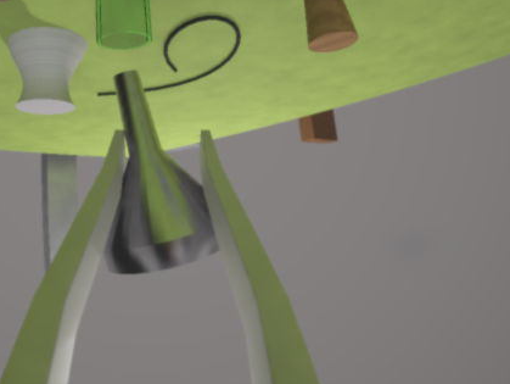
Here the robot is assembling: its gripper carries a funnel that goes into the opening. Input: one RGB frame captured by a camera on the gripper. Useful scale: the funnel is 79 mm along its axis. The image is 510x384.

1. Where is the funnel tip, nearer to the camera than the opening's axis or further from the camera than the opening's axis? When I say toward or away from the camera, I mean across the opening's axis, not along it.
further

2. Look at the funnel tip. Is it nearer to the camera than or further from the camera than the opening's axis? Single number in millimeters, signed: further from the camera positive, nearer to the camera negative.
5.7

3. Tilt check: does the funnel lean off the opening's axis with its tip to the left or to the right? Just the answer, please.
left

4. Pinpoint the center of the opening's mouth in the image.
(124, 41)

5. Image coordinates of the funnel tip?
(125, 74)

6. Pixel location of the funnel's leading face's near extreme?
(125, 71)

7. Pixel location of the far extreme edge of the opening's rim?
(124, 48)

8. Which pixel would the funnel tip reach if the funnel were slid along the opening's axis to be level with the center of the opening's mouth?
(124, 45)
